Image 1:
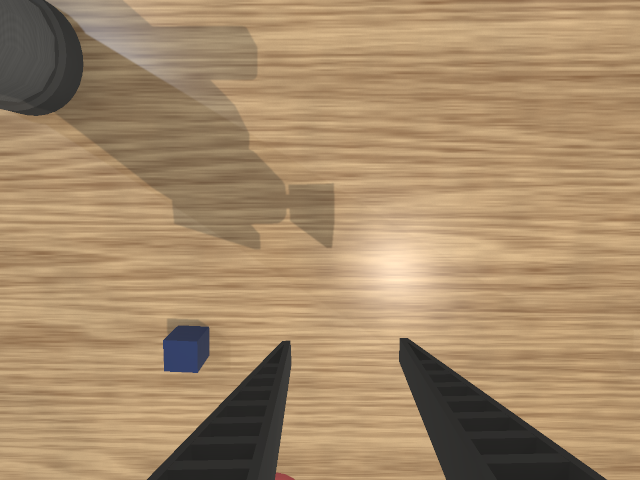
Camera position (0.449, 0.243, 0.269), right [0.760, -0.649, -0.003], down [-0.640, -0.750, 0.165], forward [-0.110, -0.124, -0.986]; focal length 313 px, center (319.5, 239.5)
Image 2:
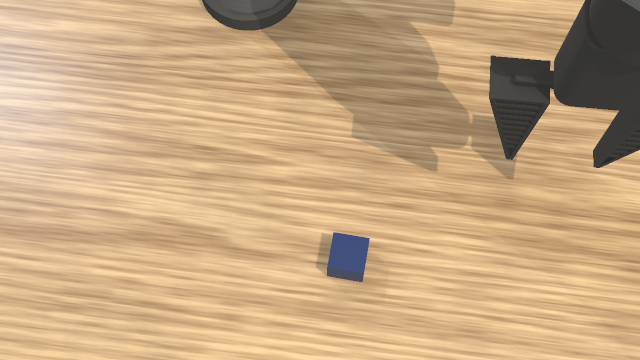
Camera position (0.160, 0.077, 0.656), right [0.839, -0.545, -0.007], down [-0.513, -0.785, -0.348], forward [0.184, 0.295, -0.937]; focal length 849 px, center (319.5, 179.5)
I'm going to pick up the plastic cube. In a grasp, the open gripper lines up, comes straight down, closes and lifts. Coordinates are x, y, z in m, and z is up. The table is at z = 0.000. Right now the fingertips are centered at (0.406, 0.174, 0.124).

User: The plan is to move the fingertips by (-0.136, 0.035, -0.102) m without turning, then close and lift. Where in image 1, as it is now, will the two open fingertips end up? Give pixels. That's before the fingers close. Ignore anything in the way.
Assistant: (156, 356) and (218, 355)

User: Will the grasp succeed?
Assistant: Yes.
